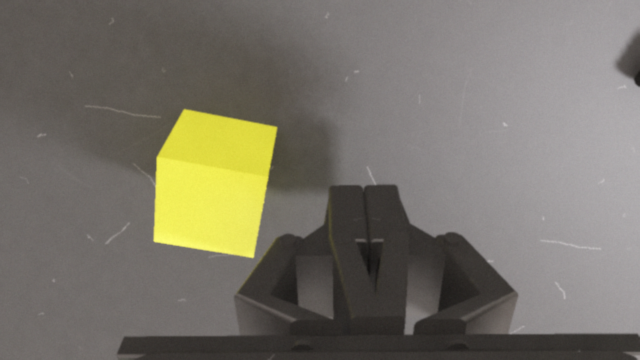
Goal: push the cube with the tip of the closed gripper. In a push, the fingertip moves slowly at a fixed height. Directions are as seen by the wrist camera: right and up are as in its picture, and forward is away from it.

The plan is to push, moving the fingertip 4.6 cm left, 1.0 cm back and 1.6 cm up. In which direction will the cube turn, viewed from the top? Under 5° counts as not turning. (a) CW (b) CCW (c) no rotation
b
